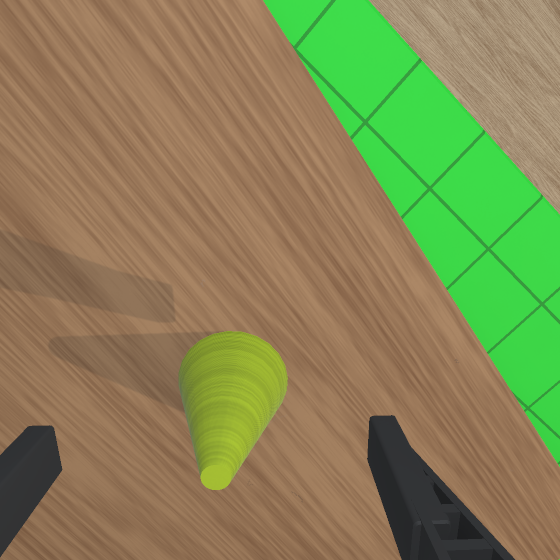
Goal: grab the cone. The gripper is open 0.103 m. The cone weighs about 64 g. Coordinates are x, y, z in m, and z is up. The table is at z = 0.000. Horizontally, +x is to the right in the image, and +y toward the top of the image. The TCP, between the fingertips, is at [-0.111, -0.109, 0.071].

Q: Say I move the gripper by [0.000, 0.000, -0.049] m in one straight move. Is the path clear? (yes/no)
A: yes

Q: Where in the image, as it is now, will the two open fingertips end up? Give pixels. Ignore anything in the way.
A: [117, 373] and [341, 367]

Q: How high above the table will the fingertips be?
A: 0.022 m

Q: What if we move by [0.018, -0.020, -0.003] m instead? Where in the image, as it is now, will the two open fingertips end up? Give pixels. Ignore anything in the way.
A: [124, 488] and [412, 479]

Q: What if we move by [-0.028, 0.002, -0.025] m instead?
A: [21, 401] and [283, 394]

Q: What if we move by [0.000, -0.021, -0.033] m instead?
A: [107, 435] and [346, 428]
